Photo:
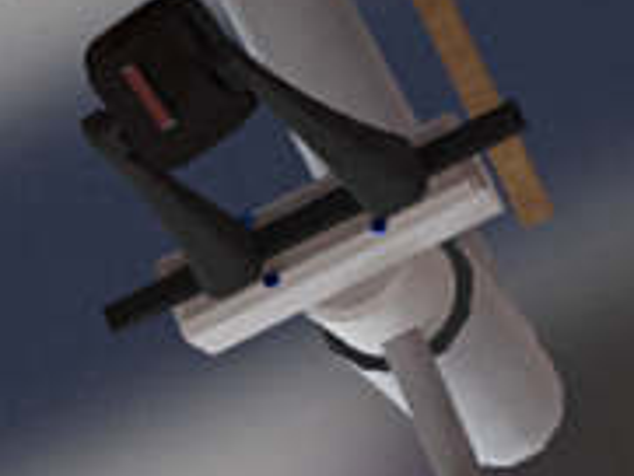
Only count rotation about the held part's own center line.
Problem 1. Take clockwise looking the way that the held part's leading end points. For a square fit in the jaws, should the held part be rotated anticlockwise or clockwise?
anticlockwise
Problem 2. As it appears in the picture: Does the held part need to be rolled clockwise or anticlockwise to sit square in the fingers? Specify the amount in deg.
7° clockwise
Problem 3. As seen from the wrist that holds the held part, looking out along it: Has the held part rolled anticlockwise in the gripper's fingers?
no
